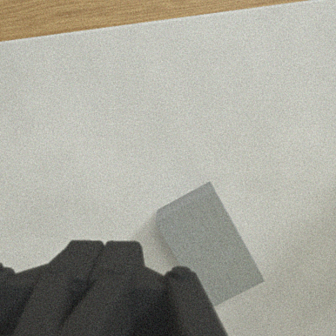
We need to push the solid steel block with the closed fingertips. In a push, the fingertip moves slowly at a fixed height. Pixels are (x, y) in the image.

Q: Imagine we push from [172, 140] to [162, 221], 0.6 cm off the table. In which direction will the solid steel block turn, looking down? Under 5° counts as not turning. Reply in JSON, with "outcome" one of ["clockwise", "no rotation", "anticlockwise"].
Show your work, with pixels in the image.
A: In the image, it goes mostly down.
The center of mass is at [208, 243]. Projected to the push's height, it's at [207, 239].
The push's line passes left of the center of mass.
Pushing down, left of the center of mass, turns it counterclockwise.
Answer: {"outcome": "anticlockwise"}
